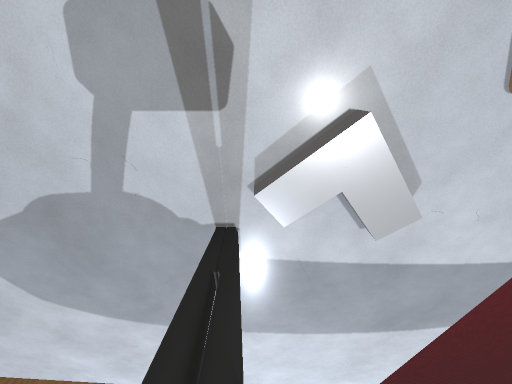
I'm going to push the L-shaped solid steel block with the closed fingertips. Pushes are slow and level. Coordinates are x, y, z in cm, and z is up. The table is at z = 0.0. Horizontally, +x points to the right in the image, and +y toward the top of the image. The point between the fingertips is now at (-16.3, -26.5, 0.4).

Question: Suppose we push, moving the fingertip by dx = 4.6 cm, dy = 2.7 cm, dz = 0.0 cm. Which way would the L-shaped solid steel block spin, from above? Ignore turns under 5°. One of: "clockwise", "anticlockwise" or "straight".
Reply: straight

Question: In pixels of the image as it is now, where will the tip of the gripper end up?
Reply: (296, 203)

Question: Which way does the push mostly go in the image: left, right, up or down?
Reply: right
